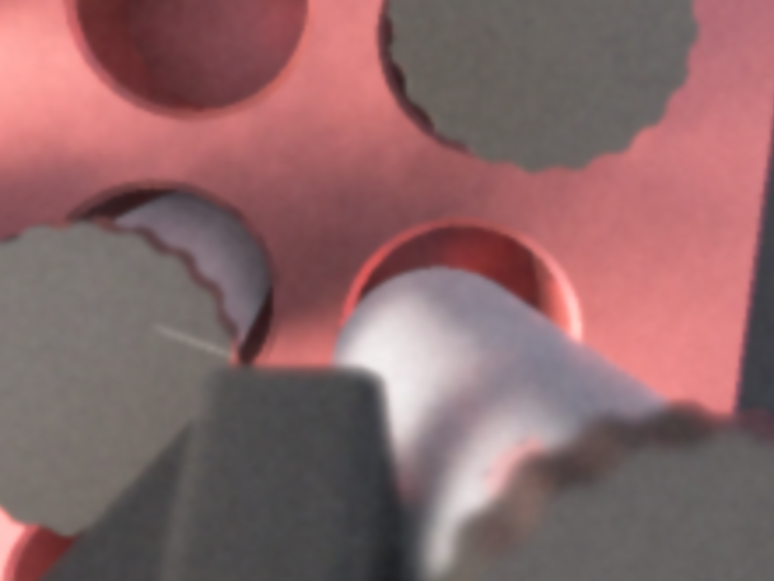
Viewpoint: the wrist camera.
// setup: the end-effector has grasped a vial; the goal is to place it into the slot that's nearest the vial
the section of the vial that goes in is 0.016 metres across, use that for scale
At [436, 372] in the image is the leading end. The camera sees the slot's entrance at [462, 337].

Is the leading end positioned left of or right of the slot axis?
Left

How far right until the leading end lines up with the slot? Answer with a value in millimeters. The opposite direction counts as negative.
3.1

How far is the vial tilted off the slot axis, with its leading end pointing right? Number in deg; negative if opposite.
-5.1

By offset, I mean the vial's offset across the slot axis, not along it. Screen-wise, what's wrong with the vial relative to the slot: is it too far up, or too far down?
It's too far up on the screen.

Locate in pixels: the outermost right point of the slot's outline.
[572, 335]

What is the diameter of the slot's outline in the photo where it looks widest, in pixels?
223

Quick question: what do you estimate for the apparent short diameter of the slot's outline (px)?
218

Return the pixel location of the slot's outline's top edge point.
[461, 226]

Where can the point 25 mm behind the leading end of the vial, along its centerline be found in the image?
[486, 434]

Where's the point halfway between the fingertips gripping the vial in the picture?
[598, 490]

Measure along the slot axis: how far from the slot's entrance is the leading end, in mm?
Can't tell exactly when looking along the axis: roughly 18 to 35 mm. A side view would help.

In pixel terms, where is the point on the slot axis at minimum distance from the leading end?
[477, 381]

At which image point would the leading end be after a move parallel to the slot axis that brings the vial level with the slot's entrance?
[427, 329]
